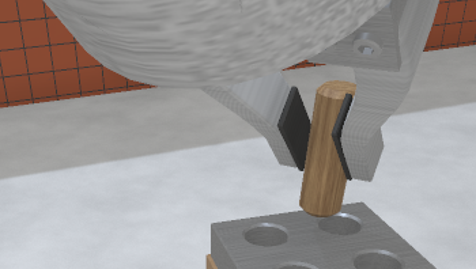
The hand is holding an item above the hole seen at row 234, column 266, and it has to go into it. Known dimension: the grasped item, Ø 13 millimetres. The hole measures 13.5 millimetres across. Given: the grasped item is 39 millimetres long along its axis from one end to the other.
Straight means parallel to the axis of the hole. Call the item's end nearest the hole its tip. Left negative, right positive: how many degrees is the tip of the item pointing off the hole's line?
-4°
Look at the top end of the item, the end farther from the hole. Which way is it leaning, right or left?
Right
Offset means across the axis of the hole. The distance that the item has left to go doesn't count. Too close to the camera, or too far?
Too far.
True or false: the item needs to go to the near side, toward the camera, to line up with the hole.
True
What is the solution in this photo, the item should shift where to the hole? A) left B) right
A
